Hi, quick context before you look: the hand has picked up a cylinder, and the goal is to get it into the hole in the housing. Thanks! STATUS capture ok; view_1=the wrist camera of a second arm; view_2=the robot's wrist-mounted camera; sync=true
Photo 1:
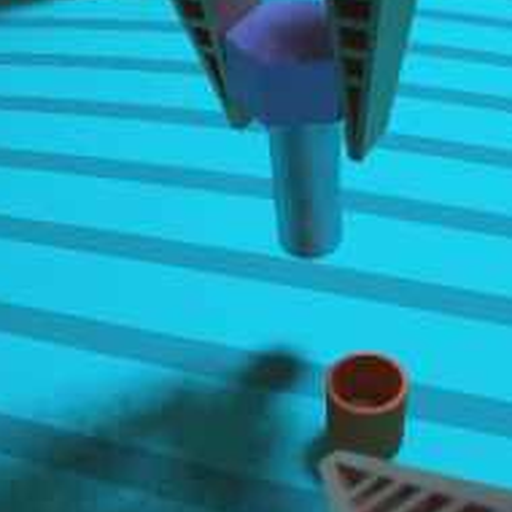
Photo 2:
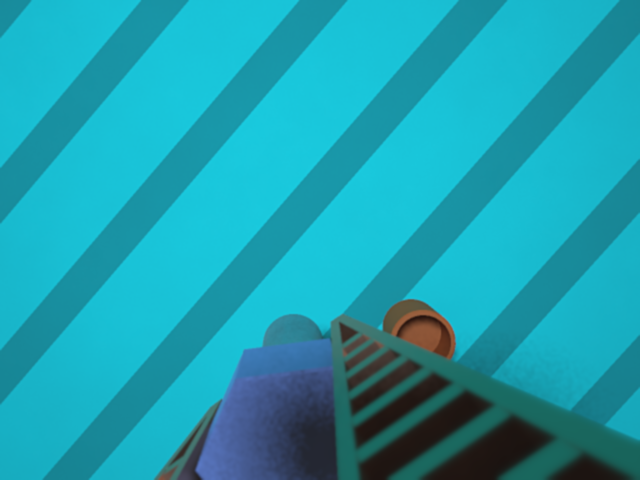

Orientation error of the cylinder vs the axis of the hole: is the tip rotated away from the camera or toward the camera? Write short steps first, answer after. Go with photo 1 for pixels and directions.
Tip at (310, 241)
50 mm back along its center line: (302, 102)
If it were straight, that would be at (303, 93)
The difference has a component of 8.4 px toward the camera
At about 1.91 px/mm, that's 8.4 / 1.91 = 4.4 mm
Its tail end leans asin(4.4 / 50) = 5° that way, so its tip points away from the camera
So: Away

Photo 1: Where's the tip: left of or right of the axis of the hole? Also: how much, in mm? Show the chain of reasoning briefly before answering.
Tip at (310, 241), hole at (367, 381)
Gap along the axis ≈ 15.3 mm
Pushed straight in, it lands at (311, 279)
Its miss has a component of 54.5 px left
Scale that way ≈ 3.44 px/mm
Offset = 54.5 / 3.44 = 15.8 mm
So: Left, 15.8 mm

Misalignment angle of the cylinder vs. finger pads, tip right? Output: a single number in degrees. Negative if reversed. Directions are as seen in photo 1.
-2

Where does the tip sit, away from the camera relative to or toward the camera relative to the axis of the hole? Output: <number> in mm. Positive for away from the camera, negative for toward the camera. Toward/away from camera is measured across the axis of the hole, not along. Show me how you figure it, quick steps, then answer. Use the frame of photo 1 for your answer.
Photo 1: tip at (310, 241), hole at (367, 381)
Photo 2: tip at (293, 341), hole at (423, 342)
Let g be the gap along the axis, d the offset away from photo 1's camera, and s the offset to the right in photo 1
s ≈ -15.8 mm
In photo 1 it looks 40.6 mm out along the axis: 0.65 g + 0.76 d + 0.04 s = 40.6
In photo 2 it looks -24.7 mm out along the axis: 0.3 g - 0.86 d - 0.41 s = -24.7
Solving: g = 14.9 mm, d = 41.5 mm
So: 41.5
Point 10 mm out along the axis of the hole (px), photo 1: (368, 356)
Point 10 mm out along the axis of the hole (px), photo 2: (429, 350)
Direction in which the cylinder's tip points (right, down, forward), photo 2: [-0.06, -0.08, 0.99]
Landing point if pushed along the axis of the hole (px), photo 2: (296, 331)

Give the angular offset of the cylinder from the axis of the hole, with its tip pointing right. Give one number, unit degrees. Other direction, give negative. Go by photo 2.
-4

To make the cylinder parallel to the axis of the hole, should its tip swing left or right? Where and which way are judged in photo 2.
Right
